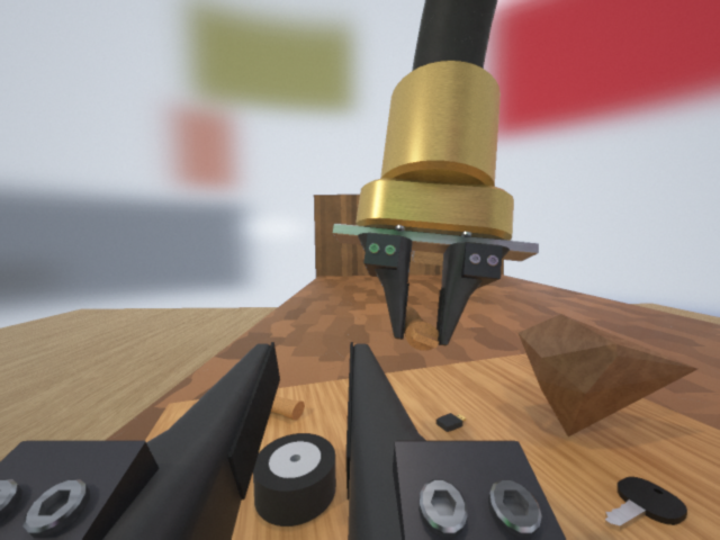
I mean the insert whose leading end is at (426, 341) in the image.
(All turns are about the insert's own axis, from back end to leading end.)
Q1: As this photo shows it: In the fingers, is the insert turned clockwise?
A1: yes
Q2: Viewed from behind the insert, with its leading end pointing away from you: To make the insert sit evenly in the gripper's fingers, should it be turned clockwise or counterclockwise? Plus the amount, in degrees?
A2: clockwise, 16°
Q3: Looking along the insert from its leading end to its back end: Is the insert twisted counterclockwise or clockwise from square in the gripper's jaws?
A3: clockwise
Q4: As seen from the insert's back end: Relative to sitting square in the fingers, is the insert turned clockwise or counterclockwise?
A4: counterclockwise
